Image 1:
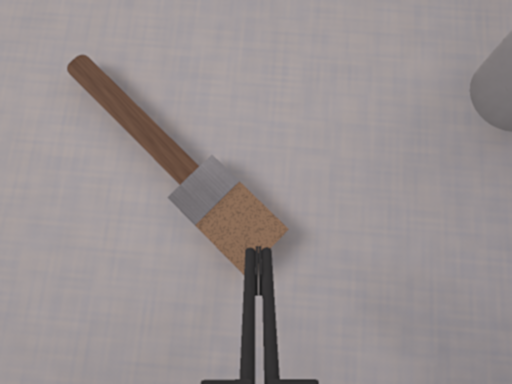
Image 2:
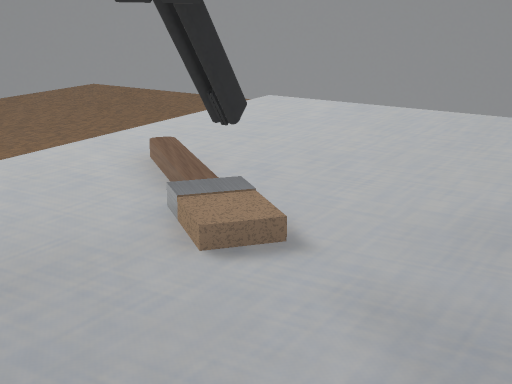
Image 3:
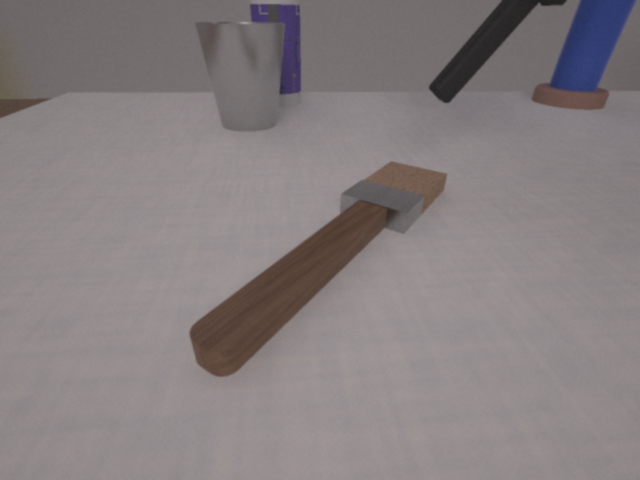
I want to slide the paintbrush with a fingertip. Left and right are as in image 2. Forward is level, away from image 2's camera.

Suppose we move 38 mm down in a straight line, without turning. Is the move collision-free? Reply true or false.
true
